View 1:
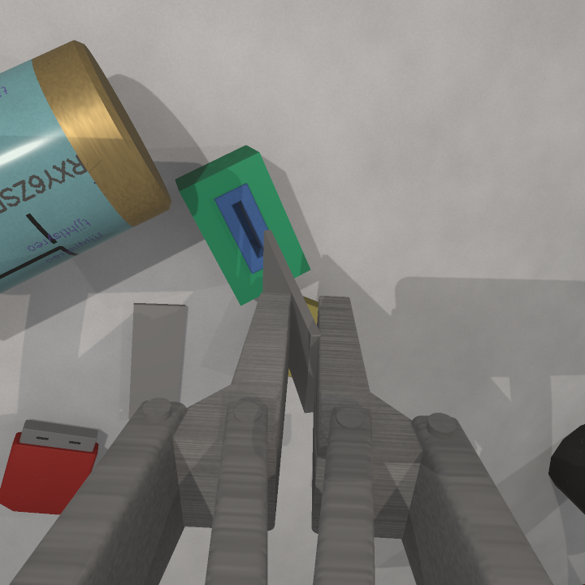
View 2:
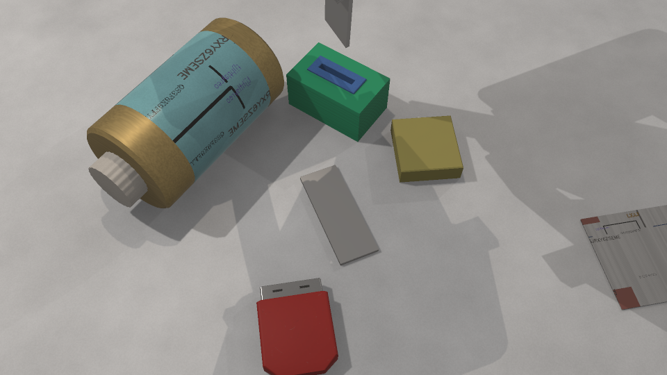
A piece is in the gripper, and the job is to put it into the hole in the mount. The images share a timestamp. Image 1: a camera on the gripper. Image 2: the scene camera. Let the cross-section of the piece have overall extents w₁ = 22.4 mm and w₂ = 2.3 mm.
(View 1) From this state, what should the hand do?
Swing the piece's back end 3 degrees right and 7 degrees toward the top of the picture, pivoting on its tip. Roll it 24 degrees counterclockwise, as seen from its back end. Shift the piece 1.1 mm right and 1.5 mm toward the top of the picture. Then push it straight in.
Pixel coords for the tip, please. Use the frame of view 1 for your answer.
(266, 261)
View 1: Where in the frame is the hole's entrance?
(249, 230)
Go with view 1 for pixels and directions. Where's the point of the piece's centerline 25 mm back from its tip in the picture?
(281, 299)
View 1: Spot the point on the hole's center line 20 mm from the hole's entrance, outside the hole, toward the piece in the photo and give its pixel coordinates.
(260, 245)
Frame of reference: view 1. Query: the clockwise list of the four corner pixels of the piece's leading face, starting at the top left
(263, 230), (271, 229), (269, 291), (262, 291)
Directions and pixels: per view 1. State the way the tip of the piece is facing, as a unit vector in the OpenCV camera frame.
[-0.23, -0.50, 0.84]
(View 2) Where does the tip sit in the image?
(336, 33)
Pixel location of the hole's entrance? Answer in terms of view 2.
(336, 73)
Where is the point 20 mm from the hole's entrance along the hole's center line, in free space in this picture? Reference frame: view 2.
(336, 48)
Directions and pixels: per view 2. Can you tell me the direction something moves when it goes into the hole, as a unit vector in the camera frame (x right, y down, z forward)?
[0.00, 0.54, 0.84]
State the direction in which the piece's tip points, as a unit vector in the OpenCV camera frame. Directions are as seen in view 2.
[-0.02, 0.42, 0.91]
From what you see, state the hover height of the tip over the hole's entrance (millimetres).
33.7
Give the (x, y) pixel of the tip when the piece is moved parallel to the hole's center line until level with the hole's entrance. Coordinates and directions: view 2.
(336, 75)
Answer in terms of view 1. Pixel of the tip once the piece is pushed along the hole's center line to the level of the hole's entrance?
(247, 234)
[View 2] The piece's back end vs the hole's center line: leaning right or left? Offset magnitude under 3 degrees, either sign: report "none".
none
